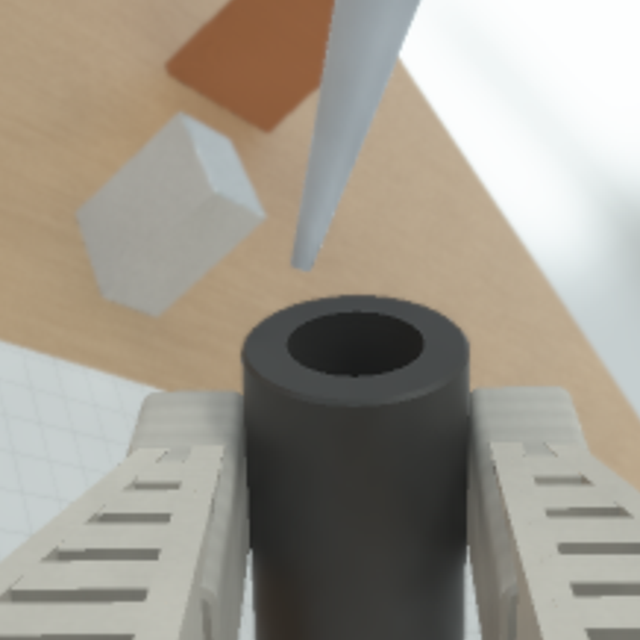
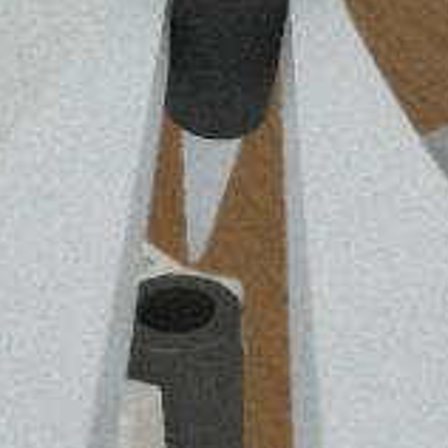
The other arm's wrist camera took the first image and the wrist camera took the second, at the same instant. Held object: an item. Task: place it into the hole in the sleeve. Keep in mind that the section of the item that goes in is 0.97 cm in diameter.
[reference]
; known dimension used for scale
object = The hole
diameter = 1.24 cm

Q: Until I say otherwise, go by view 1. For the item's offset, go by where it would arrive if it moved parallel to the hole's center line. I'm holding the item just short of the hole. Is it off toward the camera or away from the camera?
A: It's off away from the camera.
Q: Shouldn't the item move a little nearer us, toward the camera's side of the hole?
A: Yes
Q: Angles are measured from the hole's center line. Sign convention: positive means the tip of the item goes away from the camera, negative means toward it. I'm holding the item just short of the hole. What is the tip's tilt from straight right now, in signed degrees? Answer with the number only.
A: -15
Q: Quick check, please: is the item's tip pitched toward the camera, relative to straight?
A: Yes
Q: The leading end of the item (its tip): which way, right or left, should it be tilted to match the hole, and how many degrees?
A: Right, 17°
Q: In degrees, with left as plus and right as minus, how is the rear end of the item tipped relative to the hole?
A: -17°
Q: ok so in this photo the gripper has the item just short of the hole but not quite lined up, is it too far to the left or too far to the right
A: too far to the left
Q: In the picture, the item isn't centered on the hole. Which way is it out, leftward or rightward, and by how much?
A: Leftward, 5 mm
